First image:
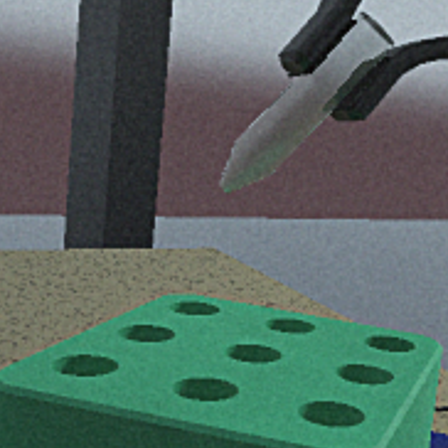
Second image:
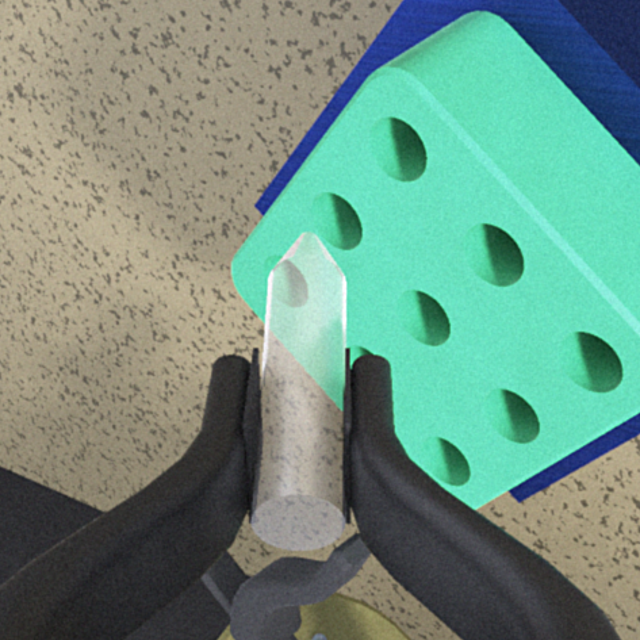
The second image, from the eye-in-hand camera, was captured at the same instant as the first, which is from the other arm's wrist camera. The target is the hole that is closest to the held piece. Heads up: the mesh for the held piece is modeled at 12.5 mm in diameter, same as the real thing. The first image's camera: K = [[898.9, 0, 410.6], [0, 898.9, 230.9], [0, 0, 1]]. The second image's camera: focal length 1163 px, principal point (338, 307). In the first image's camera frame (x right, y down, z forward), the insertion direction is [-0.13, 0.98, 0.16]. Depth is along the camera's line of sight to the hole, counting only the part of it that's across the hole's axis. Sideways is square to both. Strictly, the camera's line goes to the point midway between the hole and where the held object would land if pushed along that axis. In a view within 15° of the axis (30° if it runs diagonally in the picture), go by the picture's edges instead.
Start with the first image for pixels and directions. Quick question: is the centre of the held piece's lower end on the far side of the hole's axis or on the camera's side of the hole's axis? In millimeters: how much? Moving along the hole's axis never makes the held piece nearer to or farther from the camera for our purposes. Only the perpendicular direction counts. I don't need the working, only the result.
far side, 0.5 mm
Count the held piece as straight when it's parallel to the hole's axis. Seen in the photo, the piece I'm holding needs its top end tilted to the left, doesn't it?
Yes
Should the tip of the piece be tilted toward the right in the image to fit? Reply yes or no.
yes
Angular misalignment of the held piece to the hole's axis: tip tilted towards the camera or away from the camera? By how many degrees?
towards, 2°
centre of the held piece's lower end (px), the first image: (223, 189)
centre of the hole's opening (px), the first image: (194, 308)
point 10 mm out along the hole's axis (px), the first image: (197, 271)
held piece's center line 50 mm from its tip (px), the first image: (355, 51)
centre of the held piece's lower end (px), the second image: (308, 239)
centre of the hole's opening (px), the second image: (397, 149)
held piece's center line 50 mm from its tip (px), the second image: (300, 473)
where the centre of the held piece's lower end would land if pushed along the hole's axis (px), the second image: (418, 159)
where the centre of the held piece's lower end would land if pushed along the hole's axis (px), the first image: (212, 309)
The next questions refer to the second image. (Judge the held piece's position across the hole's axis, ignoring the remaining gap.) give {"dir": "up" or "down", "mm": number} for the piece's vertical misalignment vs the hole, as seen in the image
{"dir": "down", "mm": 3.6}
